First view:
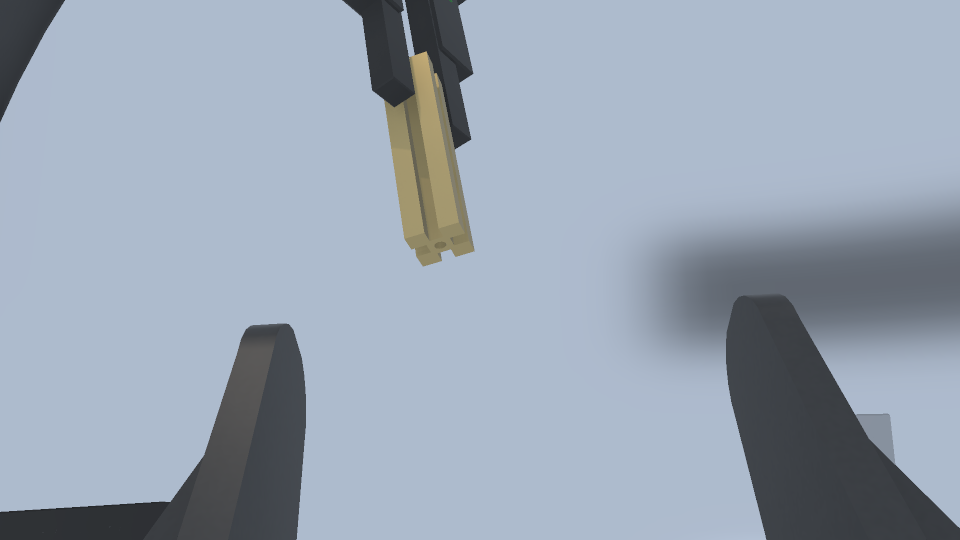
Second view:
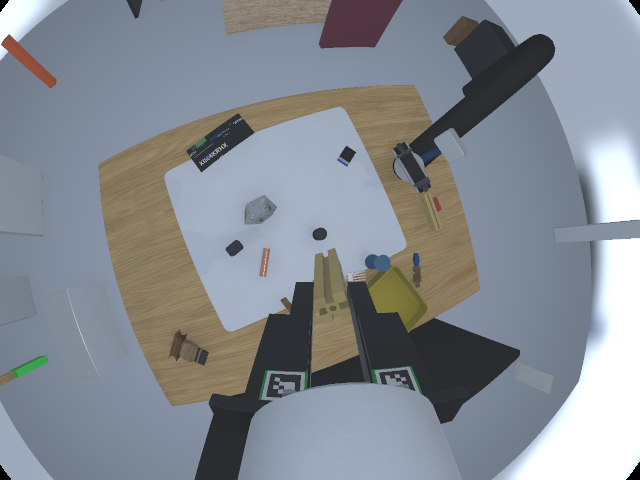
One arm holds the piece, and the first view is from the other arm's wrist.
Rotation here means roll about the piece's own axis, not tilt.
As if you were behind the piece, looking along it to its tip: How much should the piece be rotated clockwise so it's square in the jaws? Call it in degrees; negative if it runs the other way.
20

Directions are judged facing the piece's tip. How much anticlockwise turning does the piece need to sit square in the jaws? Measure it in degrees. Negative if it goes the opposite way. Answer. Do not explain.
20

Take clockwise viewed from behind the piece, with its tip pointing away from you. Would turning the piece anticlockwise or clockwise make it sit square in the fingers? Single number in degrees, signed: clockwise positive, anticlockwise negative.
20

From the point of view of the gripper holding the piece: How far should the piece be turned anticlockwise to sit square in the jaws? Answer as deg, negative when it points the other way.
-20

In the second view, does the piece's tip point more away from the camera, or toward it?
Away
